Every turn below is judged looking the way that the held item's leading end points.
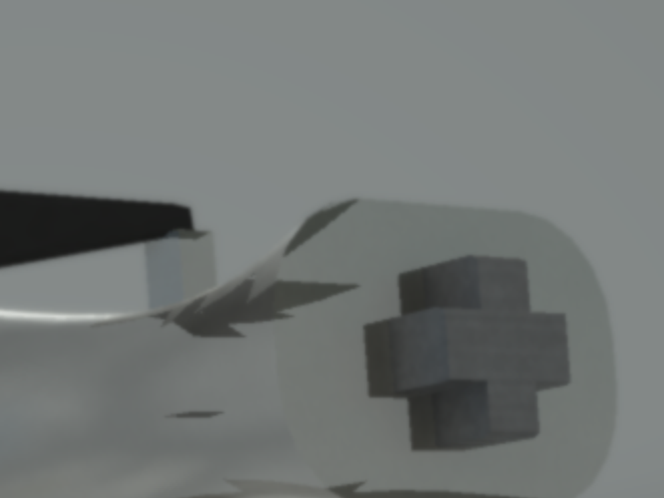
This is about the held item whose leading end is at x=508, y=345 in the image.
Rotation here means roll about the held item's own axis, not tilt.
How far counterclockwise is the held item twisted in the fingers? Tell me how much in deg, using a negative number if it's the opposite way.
9
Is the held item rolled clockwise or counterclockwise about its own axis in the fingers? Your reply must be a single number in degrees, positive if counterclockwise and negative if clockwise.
9
